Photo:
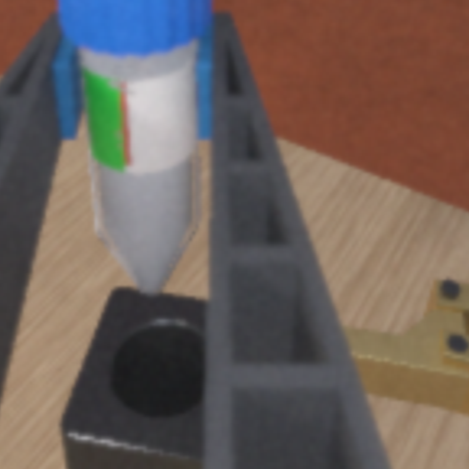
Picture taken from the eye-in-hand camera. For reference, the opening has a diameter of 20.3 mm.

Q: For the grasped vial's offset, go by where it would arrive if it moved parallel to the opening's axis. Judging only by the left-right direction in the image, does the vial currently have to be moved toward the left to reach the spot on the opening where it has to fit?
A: No
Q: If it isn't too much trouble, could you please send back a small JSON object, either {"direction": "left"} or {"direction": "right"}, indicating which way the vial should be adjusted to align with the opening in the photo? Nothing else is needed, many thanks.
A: {"direction": "right"}
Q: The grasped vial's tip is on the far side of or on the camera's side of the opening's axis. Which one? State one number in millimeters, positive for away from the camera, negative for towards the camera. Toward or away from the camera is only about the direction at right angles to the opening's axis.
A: 2
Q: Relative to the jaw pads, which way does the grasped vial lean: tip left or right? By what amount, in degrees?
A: 0°
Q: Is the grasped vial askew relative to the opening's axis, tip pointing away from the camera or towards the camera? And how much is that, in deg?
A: 0°
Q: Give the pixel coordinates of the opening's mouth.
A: (163, 365)
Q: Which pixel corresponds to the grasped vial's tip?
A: (151, 285)
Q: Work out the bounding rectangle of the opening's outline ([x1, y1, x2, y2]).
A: [111, 321, 216, 415]
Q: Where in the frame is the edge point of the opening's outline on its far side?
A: (161, 321)
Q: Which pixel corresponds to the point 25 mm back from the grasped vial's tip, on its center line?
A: (145, 180)
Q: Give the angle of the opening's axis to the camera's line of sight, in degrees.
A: 37
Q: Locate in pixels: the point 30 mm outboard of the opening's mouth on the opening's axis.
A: (158, 251)
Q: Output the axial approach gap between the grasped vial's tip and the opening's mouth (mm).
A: 20
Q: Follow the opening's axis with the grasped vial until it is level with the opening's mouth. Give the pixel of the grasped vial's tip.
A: (155, 357)
